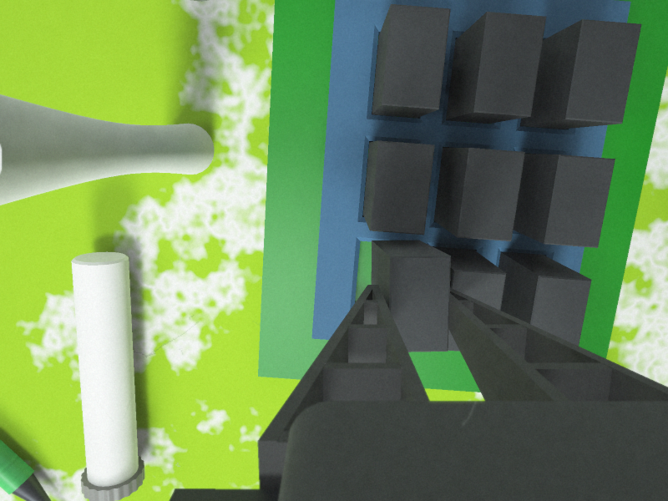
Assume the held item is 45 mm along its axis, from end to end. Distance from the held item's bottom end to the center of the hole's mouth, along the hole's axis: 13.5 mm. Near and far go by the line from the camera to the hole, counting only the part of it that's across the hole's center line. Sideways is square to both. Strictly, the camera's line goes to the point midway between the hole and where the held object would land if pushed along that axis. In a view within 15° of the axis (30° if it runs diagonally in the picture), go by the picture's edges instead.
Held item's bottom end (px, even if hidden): [394, 277]
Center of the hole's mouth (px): [380, 279]
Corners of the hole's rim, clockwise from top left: [360, 241], [407, 245], [399, 315], [354, 312]
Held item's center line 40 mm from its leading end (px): [416, 301]
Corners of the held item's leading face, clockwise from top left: [372, 241], [417, 241], [415, 313], [372, 313]
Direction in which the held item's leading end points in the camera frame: [-0.05, -0.13, 0.99]
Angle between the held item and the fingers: 5 degrees
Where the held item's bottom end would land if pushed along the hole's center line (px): [390, 269]
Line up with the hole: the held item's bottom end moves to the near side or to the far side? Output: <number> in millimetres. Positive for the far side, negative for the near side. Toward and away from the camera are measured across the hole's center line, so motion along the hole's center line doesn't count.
2.4
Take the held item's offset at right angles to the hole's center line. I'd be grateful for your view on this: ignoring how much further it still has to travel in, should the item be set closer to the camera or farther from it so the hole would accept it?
farther
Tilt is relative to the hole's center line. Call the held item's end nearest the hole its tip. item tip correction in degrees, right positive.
5
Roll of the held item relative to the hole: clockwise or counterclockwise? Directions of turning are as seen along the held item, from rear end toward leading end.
Counterclockwise
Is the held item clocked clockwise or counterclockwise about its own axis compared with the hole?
Counterclockwise
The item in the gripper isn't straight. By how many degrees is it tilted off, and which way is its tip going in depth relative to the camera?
3°, tip away from the camera
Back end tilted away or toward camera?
toward
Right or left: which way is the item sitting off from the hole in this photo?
right
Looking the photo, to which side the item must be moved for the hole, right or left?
Left
